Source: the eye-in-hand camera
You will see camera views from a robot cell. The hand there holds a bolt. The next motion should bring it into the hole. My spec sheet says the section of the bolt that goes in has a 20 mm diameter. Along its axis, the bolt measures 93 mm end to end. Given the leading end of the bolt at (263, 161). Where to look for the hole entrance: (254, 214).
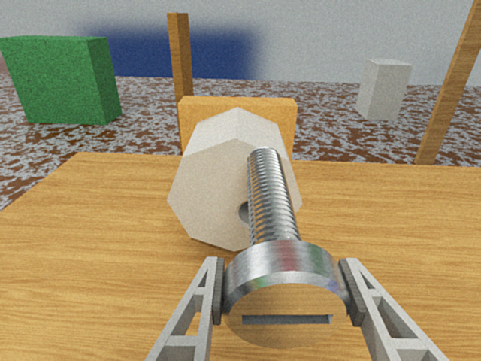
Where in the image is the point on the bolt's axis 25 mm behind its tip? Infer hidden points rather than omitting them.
(267, 186)

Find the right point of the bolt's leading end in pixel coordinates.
(279, 159)

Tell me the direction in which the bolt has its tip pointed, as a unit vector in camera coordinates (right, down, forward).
[0.00, -0.55, 0.83]

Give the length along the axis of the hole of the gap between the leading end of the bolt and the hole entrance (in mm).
8.9 mm

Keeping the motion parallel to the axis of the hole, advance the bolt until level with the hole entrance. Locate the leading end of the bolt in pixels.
(262, 154)

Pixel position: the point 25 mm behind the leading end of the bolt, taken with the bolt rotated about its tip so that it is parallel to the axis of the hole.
(266, 184)

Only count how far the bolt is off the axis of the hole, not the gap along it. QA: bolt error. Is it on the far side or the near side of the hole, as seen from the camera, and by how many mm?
Near side, 44.2 mm

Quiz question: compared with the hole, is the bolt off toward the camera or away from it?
Toward it

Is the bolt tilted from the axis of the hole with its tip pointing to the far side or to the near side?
Near side

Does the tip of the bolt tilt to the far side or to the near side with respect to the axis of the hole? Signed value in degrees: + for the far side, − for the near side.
-3

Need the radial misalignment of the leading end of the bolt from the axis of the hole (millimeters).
45.0 mm
